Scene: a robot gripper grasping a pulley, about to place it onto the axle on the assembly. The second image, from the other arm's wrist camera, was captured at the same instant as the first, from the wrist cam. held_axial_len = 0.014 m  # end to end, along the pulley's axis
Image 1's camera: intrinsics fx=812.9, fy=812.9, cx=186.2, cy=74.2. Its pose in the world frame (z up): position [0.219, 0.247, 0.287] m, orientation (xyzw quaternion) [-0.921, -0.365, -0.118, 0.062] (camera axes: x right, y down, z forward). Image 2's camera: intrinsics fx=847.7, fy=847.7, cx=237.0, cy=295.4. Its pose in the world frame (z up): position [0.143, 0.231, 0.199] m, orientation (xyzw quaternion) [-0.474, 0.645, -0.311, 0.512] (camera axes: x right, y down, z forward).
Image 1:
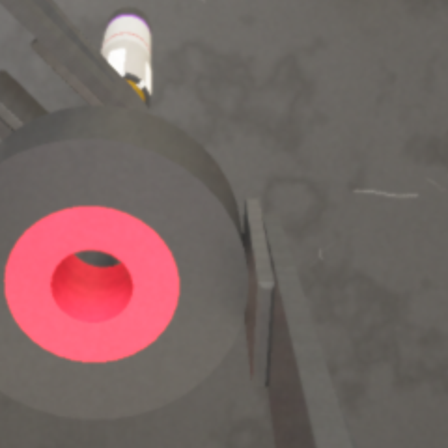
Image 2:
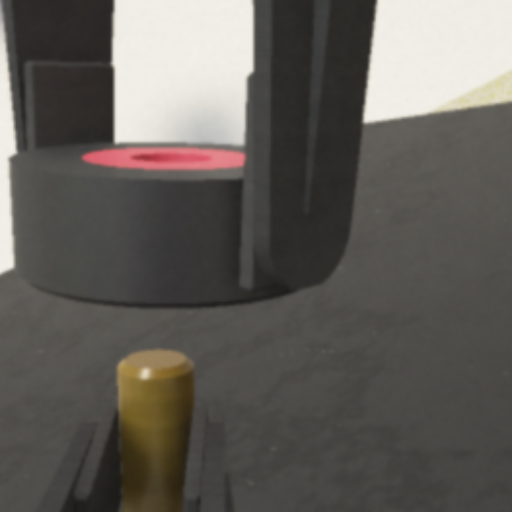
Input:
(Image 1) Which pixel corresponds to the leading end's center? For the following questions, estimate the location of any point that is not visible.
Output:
(102,235)
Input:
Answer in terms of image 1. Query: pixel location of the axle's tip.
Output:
(111,185)
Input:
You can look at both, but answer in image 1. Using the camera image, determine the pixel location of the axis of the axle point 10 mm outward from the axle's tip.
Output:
(108,214)
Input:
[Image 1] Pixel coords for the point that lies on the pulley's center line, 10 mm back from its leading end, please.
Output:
(95,271)
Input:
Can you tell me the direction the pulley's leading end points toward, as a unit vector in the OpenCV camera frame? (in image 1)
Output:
[-0.01, -0.27, 0.96]
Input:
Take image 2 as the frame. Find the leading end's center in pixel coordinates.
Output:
(171,267)
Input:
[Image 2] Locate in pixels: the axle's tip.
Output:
(155,359)
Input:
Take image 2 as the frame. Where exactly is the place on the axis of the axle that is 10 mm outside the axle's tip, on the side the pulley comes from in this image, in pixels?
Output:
(153,282)
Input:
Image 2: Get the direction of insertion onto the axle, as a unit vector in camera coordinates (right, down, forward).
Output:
[0.00, 0.97, 0.24]
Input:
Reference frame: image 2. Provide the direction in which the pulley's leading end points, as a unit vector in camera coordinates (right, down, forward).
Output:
[-0.02, 0.96, 0.27]
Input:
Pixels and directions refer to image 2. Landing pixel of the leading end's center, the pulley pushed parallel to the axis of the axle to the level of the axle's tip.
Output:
(173,356)
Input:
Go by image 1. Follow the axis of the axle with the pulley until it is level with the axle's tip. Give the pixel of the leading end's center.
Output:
(106,199)
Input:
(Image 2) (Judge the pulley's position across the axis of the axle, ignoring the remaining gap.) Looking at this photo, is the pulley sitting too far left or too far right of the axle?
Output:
It's sitting too far right.
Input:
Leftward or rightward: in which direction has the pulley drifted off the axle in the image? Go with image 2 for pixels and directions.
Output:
Rightward
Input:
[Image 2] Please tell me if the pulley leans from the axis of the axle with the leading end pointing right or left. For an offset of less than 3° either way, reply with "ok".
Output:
ok
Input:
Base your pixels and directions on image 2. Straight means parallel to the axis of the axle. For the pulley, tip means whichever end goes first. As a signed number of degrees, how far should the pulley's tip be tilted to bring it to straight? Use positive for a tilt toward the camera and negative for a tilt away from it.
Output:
+2.0°
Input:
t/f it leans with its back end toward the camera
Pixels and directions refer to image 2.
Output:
true
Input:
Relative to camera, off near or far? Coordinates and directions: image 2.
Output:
Far
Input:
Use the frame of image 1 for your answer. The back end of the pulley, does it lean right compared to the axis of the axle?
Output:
No
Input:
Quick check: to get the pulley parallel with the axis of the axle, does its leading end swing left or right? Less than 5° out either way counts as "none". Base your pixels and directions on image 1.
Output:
none
